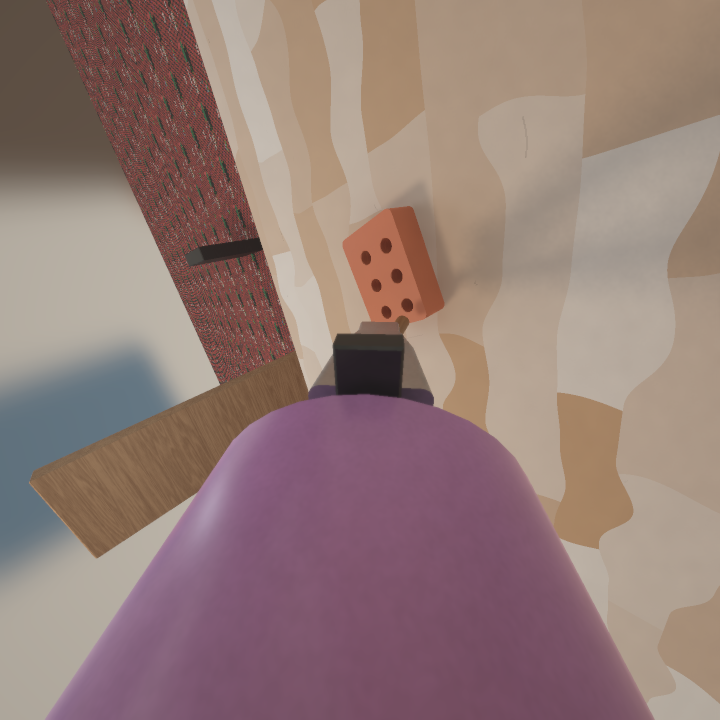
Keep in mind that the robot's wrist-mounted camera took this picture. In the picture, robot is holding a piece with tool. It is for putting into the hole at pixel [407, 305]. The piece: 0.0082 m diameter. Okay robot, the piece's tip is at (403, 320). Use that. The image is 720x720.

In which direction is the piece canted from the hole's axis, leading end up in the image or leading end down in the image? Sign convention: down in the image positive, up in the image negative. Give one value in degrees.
-14
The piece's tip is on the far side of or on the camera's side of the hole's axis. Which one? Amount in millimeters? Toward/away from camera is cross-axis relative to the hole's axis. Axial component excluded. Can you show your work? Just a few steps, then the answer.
Leading end at (403, 320), hole at (407, 305)
Gap along the axis ≈ 10.1 mm
Pushed straight in, it lands at (412, 315)
Its miss has a component of 0.8 px towards the camera
Scale that way ≈ 1.27 px/mm
Offset = 0.8 / 1.27 = 0.6 mm
Answer: 0.6 mm to the camera's side
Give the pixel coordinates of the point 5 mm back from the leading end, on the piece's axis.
(400, 324)
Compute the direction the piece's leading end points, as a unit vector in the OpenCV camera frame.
[0.40, -0.54, 0.74]
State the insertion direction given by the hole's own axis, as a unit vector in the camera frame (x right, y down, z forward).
[0.69, -0.40, 0.60]
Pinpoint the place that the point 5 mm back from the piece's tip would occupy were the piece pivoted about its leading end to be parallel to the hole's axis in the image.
(398, 323)
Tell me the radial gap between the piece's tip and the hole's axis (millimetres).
7.5
